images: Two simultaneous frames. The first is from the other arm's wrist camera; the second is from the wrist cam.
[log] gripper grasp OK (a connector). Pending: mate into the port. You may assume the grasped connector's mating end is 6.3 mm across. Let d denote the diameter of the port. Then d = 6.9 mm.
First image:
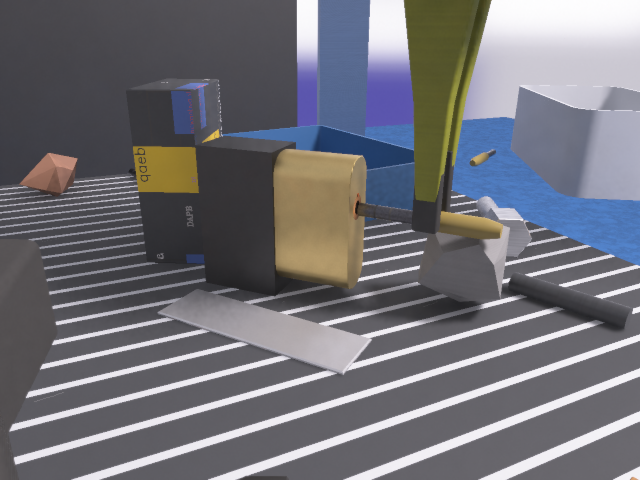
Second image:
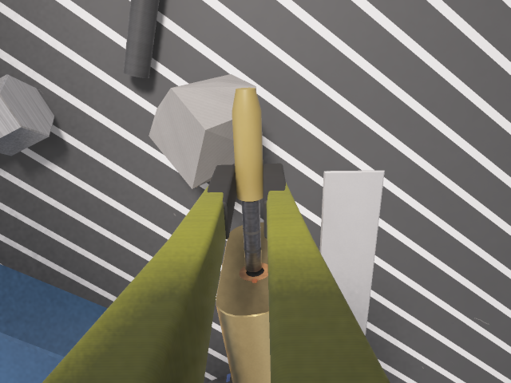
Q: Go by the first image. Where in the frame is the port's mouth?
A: [357, 207]

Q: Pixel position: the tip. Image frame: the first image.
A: [358, 209]

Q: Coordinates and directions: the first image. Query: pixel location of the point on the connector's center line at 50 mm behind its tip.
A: [463, 225]

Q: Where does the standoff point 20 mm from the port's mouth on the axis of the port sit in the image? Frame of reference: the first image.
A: [398, 212]

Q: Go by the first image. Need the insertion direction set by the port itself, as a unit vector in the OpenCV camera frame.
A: [-0.93, -0.14, 0.34]

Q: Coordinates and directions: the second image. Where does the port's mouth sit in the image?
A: [255, 271]

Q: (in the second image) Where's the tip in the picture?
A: [253, 269]

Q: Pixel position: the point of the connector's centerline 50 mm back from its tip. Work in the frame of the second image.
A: [247, 139]

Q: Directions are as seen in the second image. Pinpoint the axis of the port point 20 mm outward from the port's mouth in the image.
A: [247, 224]

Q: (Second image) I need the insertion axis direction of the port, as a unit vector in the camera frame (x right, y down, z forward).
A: [0.13, 0.93, 0.35]

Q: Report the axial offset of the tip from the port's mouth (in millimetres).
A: 0.4 mm

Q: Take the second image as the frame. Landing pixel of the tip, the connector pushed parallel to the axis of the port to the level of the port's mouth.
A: [253, 270]

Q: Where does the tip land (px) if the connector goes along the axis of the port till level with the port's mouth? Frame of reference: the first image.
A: [357, 208]

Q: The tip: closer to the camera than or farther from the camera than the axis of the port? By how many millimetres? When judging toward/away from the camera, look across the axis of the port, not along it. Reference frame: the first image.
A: farther, 0.8 mm

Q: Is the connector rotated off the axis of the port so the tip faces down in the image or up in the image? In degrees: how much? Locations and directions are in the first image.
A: up, 1 degree

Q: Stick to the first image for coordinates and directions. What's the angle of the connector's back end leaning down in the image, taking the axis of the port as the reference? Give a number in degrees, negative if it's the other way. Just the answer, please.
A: 1

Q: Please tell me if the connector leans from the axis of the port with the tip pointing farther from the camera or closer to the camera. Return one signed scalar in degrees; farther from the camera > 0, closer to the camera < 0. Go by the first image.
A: 6

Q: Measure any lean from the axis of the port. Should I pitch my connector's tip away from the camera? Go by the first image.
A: No.
